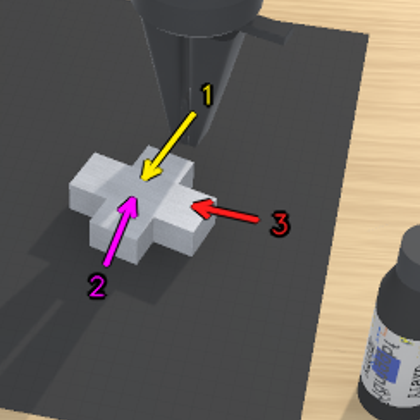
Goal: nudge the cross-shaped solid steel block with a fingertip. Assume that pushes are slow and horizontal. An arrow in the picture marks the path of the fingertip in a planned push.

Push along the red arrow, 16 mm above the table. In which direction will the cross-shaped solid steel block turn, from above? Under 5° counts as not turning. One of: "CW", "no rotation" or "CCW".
no rotation
